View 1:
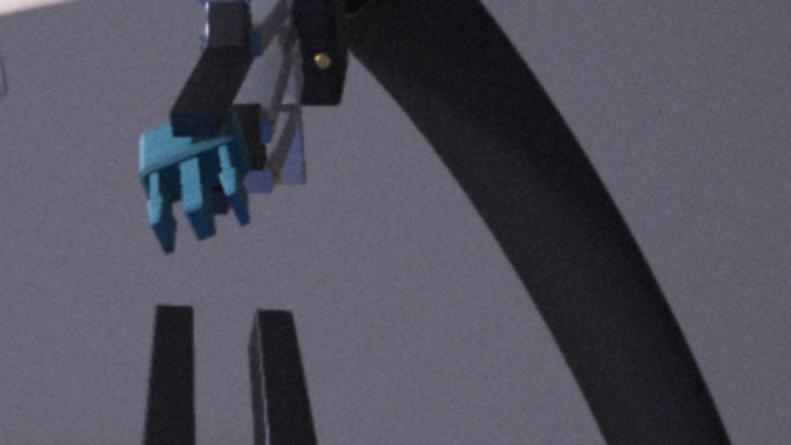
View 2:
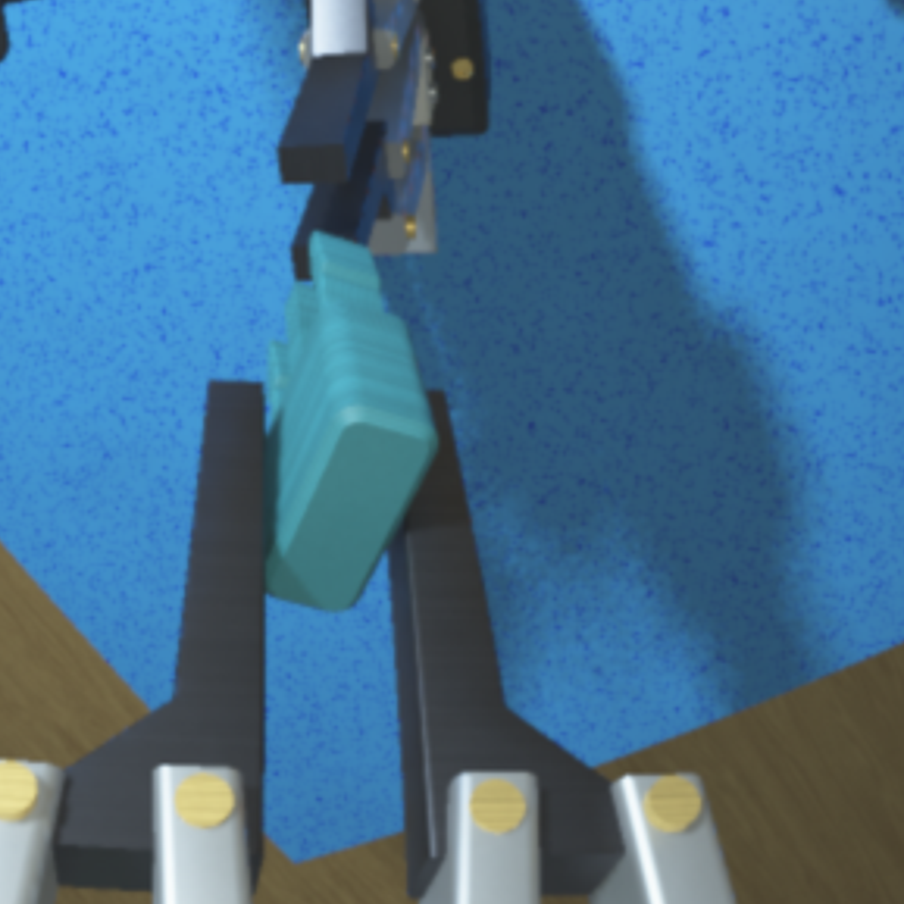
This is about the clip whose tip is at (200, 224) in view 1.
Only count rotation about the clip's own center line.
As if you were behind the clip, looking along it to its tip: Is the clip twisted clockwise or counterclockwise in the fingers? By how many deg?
clockwise, 15.4 degrees
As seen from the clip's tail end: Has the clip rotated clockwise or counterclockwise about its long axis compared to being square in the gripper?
clockwise
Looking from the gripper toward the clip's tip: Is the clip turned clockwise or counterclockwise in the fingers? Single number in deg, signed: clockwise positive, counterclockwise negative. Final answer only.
15.4
